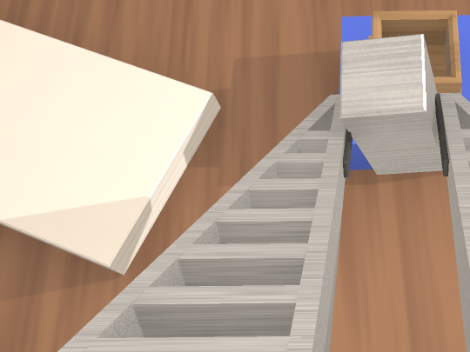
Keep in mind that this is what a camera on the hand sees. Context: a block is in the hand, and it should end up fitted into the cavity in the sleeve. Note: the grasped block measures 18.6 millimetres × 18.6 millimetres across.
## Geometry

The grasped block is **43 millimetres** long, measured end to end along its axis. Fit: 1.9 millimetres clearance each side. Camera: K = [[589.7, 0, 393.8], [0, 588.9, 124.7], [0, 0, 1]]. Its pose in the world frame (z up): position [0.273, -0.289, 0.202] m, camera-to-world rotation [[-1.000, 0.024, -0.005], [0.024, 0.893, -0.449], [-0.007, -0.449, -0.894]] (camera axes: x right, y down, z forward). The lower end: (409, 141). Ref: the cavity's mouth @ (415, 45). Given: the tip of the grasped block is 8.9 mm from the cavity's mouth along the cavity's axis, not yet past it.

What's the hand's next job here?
Tilt the block's upper end 9° to the right and 6° further from the camera, pivoting on its lower end. Shift the block 39.0 mm further from the camera. Then slide it straight in.
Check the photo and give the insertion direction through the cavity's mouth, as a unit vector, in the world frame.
[0.00, 0.00, -1.00]
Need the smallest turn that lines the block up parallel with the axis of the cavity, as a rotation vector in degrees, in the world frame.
[5, -9, 0]
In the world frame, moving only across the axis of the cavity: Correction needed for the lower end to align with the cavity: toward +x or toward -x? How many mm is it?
-x, 3.5 mm
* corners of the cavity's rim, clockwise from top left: (381, 17), (448, 16), (451, 74), (381, 75)
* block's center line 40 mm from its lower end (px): (384, 80)
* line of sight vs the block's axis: 21°
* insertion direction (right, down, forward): [0.01, 0.45, 0.89]
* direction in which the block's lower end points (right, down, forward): [0.16, 0.36, 0.92]
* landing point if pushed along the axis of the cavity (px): (409, 154)
